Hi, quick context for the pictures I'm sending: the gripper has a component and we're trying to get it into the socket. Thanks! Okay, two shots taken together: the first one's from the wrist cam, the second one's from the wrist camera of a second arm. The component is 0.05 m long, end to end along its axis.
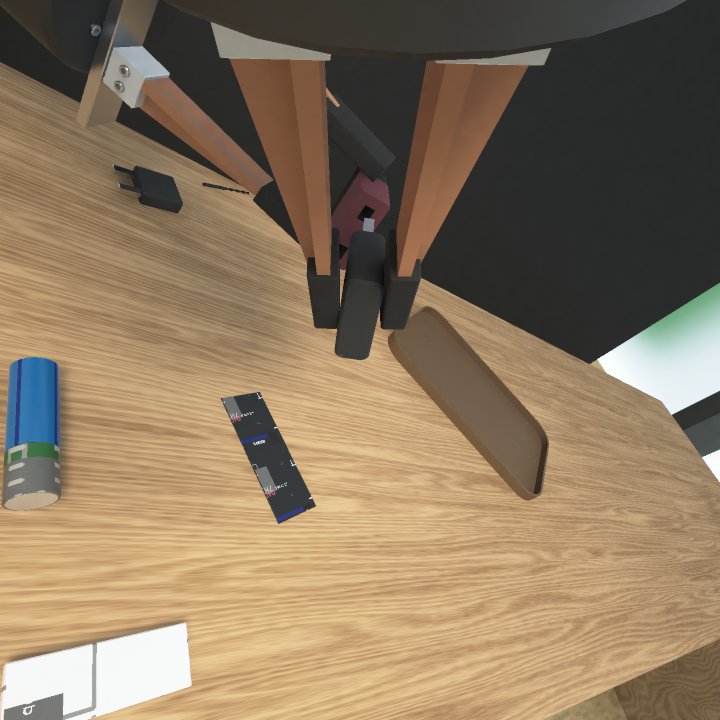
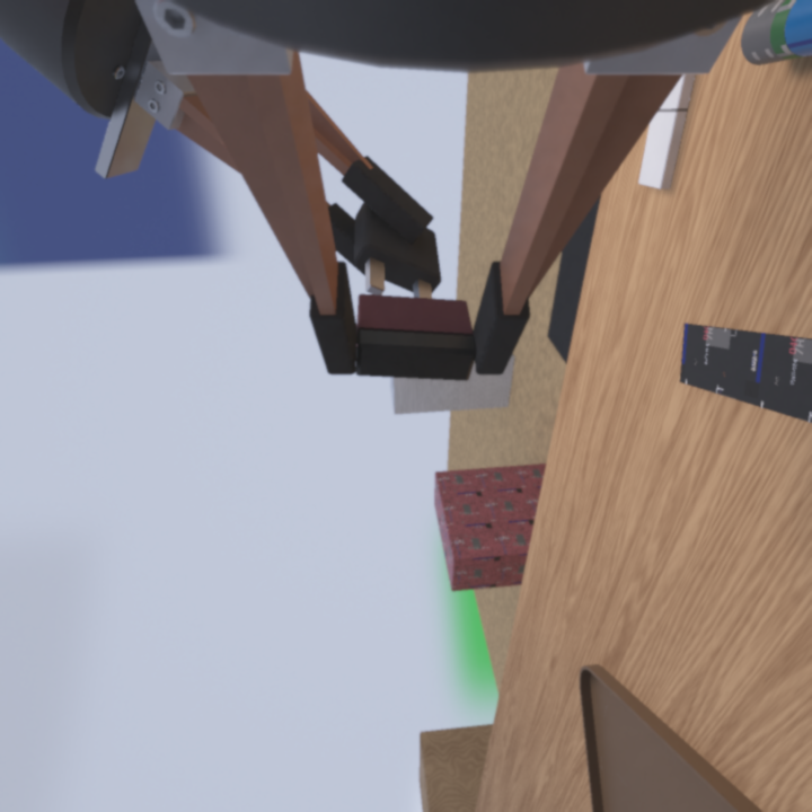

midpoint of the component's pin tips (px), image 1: [364, 248]
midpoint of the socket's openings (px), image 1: [352, 233]
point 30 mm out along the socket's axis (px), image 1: [352, 275]
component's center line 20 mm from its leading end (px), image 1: [361, 275]
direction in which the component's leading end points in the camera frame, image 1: [0.06, -0.71, 0.70]
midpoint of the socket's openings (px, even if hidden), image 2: [411, 313]
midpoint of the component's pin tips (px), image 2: [400, 302]
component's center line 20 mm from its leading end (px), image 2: [398, 269]
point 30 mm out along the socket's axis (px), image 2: [406, 266]
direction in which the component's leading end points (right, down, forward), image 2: [0.04, 0.80, -0.60]
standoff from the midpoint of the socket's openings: 12 mm
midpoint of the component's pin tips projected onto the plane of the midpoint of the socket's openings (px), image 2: [401, 321]
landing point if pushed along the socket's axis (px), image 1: [363, 232]
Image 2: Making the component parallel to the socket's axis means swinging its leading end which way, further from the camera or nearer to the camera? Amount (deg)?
5 degrees nearer
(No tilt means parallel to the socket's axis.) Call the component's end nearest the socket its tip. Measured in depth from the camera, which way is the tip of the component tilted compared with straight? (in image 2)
Away from the camera
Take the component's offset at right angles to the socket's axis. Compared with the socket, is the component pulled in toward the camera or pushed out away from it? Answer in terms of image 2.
Pushed out
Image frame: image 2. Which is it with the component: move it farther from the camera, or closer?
Move it closer to the camera, 3 mm.
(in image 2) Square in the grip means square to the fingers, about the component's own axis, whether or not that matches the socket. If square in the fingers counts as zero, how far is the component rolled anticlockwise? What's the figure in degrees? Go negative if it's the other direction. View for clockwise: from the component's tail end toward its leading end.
-7
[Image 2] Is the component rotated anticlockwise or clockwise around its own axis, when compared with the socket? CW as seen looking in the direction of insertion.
anticlockwise
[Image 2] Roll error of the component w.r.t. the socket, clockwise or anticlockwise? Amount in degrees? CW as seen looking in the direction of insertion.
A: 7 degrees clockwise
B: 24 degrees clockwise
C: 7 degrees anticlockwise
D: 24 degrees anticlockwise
D
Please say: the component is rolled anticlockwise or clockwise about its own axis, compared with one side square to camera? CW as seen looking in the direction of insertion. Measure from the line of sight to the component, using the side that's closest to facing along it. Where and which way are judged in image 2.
anticlockwise
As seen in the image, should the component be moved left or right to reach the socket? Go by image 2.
Right
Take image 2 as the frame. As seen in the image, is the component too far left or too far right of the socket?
Too far left
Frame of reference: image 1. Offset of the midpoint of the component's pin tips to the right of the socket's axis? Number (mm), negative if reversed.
5
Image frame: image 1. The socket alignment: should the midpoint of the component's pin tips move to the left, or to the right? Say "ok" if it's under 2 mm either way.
left
